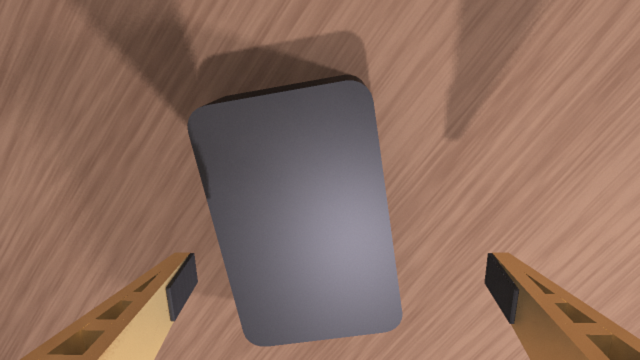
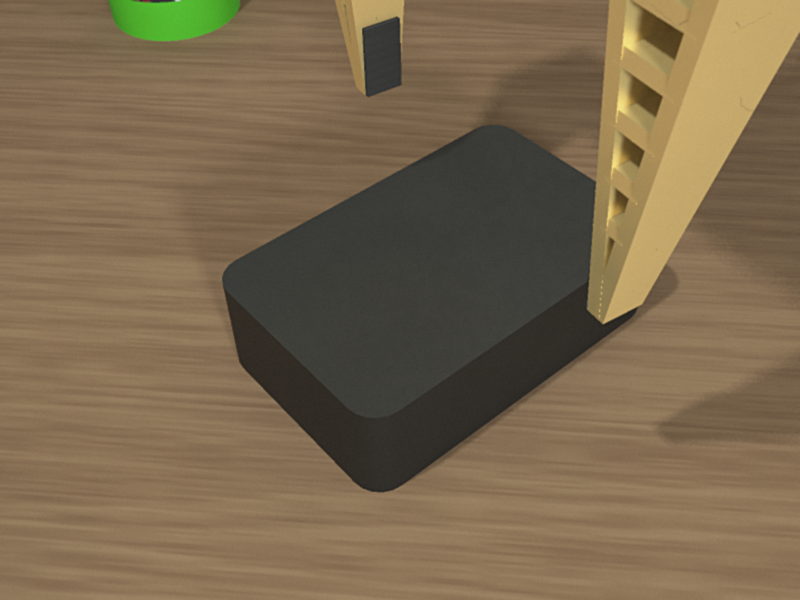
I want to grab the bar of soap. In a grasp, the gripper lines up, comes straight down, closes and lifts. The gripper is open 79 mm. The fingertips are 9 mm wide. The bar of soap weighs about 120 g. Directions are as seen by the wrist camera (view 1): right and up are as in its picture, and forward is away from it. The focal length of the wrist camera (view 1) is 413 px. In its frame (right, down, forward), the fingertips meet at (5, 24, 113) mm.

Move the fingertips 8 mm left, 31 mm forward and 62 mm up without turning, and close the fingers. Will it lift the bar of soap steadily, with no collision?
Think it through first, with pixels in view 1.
Open fingertips: (201, 72) and (427, 68)
Their height above the table: 7 mm
Way in: clear.
The fingers overlap it by 20 mm from their tips.
They only catch its edge, so the first finger pushes it aside.
Answer: No

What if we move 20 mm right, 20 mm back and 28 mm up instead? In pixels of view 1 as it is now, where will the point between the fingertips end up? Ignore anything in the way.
(432, 160)

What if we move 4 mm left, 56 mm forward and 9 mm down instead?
(321, 260)

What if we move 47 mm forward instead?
(333, 241)
